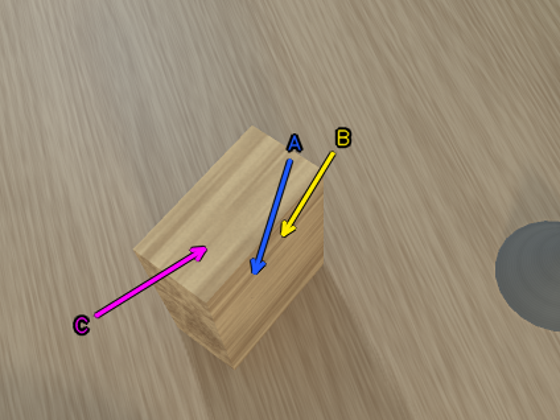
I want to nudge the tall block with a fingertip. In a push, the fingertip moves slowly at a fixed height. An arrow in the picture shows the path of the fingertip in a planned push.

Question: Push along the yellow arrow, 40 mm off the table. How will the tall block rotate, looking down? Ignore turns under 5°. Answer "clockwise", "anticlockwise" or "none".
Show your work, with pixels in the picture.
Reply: The push goes from (332, 153) to (283, 234).
In the picture, it goes mostly down.
The center of mass is at (242, 257). Projected to the push's height, it's at (239, 243).
The push's line passes right of the center of mass.
Pushing down, right of the center of mass, turns it clockwise.
Answer: clockwise
